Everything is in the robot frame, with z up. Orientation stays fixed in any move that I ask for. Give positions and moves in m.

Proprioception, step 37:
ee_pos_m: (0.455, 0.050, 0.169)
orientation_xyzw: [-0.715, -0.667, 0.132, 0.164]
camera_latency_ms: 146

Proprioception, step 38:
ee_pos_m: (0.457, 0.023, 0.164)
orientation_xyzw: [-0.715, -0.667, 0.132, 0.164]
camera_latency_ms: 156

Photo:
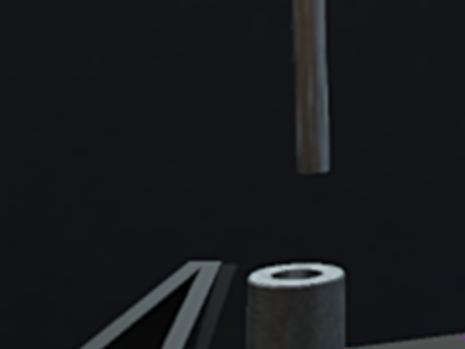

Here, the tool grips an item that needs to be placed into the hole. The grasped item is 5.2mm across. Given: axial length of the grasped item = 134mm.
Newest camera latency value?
156 ms

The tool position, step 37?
(0.455, 0.050, 0.169)
